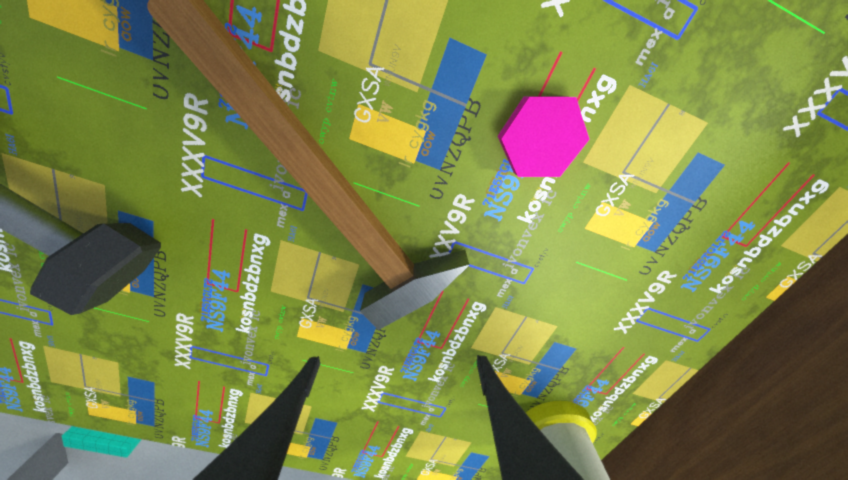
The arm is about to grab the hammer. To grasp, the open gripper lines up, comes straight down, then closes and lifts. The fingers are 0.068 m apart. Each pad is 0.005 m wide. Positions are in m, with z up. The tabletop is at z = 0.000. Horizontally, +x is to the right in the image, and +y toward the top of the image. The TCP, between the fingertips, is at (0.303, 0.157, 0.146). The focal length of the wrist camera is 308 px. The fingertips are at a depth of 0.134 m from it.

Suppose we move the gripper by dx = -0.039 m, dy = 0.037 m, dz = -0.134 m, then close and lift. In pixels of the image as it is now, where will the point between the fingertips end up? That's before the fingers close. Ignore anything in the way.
(357, 186)

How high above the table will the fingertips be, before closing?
0.012 m

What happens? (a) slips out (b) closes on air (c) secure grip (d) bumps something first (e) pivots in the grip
d
